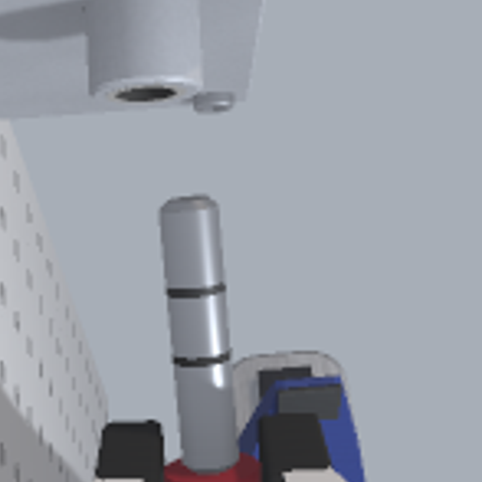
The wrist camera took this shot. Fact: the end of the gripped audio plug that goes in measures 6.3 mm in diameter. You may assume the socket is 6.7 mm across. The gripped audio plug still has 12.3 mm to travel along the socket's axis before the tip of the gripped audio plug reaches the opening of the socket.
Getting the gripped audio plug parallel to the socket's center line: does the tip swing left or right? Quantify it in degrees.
2° right
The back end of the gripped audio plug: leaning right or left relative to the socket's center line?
Right
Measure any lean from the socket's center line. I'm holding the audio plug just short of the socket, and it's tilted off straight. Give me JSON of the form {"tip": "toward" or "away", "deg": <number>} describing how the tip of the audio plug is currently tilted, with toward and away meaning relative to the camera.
{"tip": "toward", "deg": 14}
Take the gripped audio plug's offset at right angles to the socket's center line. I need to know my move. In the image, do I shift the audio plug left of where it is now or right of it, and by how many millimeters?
Left of it, 3.8 mm
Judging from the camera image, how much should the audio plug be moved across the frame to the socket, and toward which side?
3.8 mm toward the left
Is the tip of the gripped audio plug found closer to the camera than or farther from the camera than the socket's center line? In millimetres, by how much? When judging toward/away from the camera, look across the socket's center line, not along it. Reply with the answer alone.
4.6 mm closer
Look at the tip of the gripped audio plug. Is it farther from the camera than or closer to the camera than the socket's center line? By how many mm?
4.6 mm closer
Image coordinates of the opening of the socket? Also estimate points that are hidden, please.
[145, 94]
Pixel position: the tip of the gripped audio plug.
[187, 198]
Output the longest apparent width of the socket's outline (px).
61
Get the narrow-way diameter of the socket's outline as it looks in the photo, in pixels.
14
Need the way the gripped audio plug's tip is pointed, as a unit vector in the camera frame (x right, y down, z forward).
[-0.11, -0.96, -0.26]
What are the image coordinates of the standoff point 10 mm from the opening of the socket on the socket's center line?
[150, 186]
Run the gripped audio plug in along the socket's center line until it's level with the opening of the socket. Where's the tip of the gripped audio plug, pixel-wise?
[181, 81]
